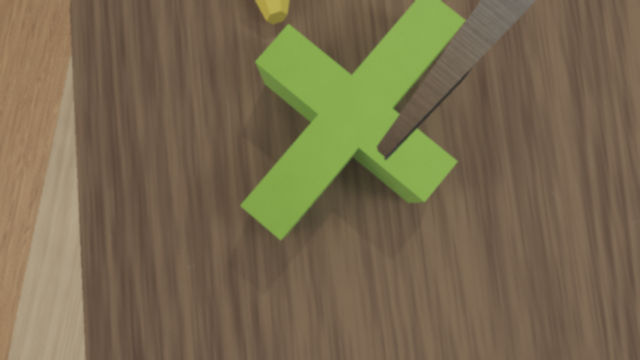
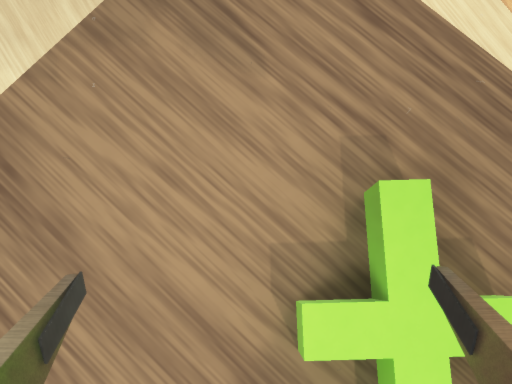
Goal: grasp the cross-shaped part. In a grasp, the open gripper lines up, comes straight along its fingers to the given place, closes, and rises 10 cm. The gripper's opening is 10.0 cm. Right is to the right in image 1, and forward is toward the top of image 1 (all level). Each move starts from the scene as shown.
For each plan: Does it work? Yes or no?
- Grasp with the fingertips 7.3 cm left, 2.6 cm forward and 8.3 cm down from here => Yes
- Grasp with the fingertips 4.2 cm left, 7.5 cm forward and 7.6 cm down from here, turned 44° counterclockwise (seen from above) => No
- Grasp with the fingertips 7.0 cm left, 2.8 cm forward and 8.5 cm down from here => Yes
